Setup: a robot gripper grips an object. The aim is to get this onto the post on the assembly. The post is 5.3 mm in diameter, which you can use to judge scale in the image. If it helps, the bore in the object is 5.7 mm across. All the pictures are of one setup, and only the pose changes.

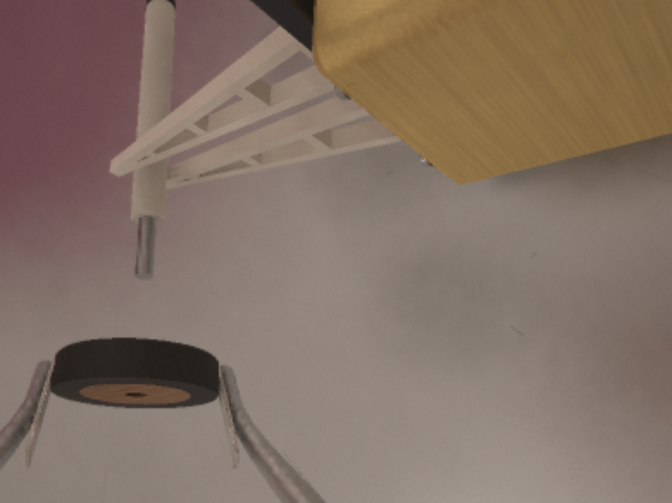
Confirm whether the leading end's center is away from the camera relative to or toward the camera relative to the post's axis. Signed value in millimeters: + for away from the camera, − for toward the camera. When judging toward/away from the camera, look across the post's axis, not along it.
-9
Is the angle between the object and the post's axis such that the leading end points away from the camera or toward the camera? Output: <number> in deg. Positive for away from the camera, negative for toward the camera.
0.0
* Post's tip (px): [144, 276]
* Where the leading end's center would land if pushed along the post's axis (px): [144, 265]

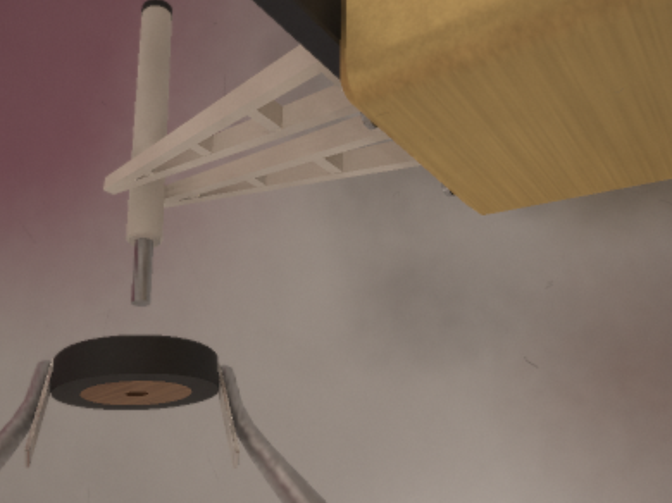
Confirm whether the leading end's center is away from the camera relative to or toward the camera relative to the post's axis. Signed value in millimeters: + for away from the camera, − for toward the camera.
-2
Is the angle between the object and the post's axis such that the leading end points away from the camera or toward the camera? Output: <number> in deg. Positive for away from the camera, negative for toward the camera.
2.0
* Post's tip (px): [140, 303]
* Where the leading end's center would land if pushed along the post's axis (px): [140, 301]

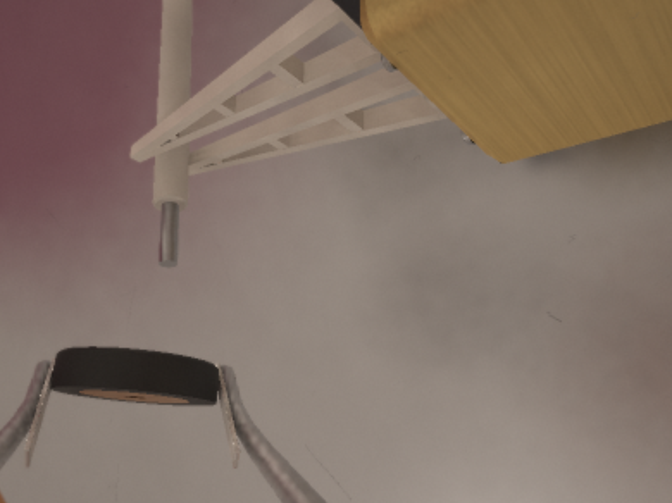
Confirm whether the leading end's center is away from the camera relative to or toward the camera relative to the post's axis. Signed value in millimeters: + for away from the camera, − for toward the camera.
-1
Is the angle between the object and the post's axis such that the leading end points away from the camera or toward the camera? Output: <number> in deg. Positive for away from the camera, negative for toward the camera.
-5.8
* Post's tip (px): [168, 264]
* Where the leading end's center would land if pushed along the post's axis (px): [144, 261]

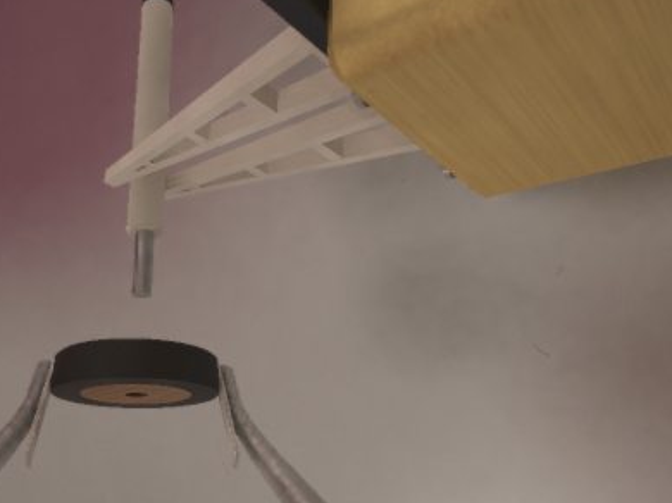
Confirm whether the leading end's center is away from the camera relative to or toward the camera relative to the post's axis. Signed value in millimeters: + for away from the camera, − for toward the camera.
0
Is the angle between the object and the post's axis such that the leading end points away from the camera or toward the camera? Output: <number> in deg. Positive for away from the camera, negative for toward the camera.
0.0
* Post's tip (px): [141, 295]
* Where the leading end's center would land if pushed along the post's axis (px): [141, 295]

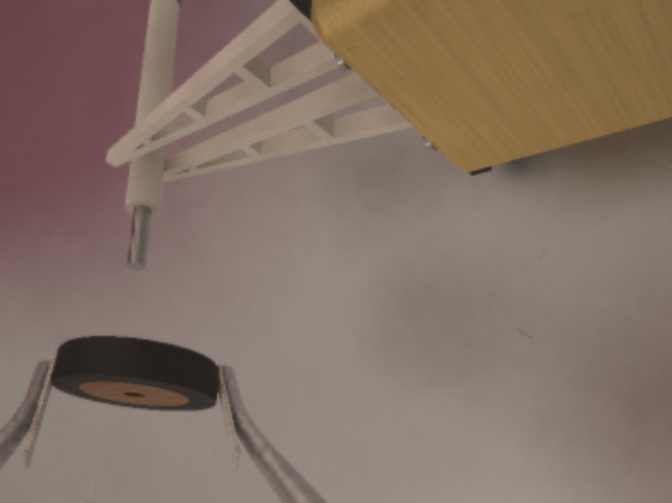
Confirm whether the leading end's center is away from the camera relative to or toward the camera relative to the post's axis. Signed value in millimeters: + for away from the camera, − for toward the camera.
-1
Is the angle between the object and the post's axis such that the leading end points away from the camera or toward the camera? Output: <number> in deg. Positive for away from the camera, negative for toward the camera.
-2.5
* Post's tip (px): [136, 266]
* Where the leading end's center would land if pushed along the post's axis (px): [149, 266]

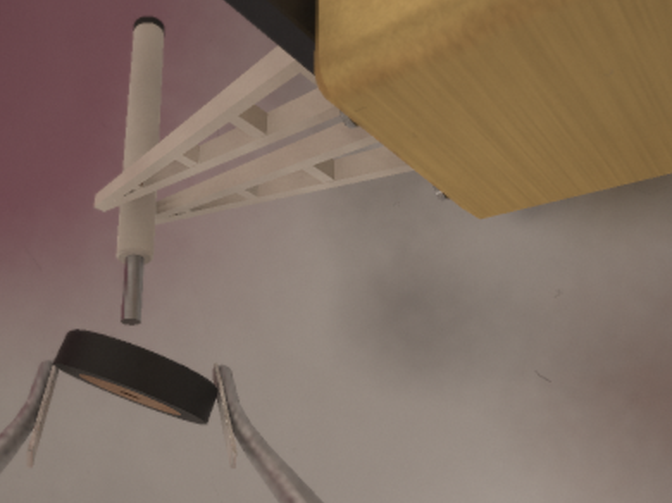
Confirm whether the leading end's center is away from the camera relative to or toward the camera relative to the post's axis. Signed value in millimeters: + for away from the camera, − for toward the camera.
1
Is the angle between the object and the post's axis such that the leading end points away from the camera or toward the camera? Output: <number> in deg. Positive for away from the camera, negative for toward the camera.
-8.1
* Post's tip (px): [130, 321]
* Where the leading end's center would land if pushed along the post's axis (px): [145, 323]

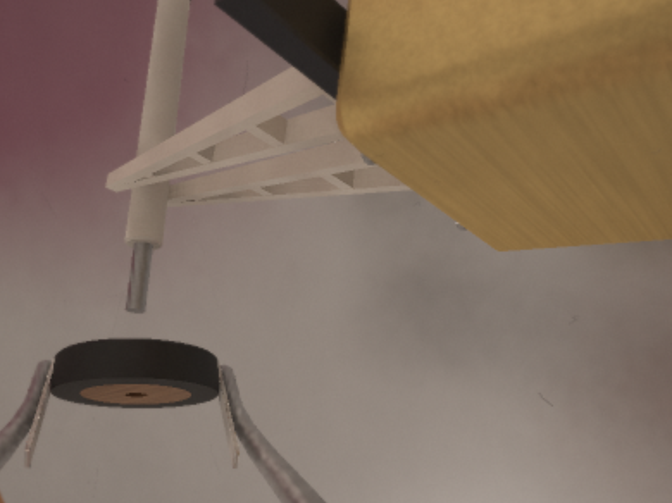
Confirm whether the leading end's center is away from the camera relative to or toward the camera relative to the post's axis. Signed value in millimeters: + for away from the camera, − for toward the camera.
1
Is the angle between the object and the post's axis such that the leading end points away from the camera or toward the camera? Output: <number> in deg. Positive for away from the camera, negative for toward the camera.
4.5
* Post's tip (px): [135, 310]
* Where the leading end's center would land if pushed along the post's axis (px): [143, 312]

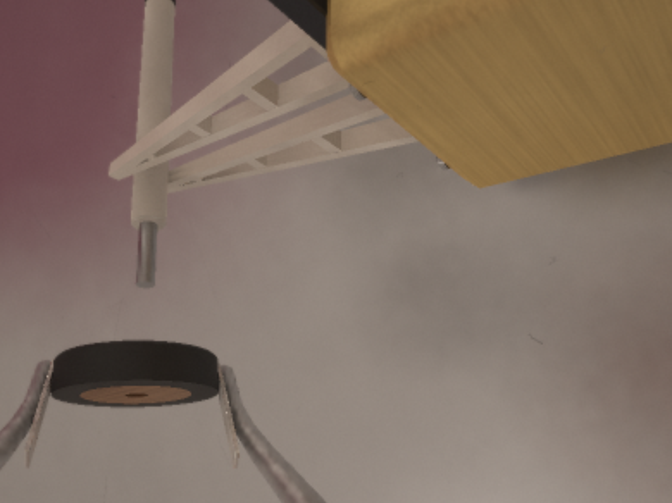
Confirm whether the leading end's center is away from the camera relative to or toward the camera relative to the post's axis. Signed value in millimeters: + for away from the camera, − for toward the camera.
-2
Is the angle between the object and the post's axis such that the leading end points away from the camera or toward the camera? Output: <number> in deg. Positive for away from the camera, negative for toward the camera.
-1.1
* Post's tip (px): [145, 285]
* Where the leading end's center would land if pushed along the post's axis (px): [141, 281]
